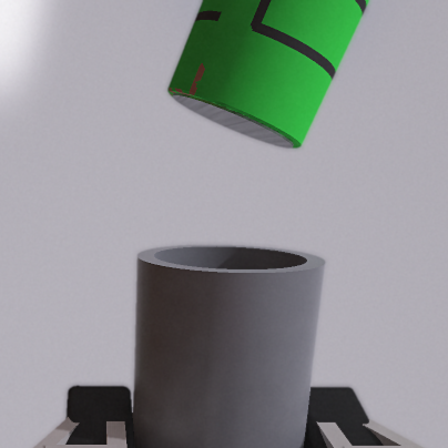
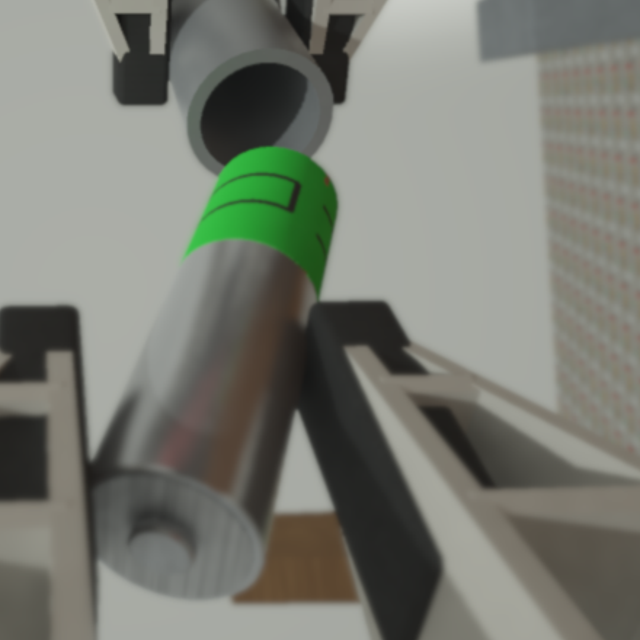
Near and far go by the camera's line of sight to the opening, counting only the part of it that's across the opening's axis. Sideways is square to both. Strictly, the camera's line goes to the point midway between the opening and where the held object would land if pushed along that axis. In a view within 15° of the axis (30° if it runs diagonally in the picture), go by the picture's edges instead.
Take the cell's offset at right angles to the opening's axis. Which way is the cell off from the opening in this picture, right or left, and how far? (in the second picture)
Left, 2 mm

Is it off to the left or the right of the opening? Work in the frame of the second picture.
left

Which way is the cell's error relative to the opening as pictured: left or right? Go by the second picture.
Left

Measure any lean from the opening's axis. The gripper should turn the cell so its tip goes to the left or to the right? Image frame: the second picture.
So the tip goes to the left.

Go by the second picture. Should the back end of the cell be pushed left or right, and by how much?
Right, 19°

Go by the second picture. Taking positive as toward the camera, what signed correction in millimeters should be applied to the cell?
+4 mm

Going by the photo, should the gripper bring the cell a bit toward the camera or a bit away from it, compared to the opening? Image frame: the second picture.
A bit toward the camera, 4 mm.

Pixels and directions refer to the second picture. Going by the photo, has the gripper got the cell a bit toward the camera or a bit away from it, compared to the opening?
A bit away from the camera, 4 mm.
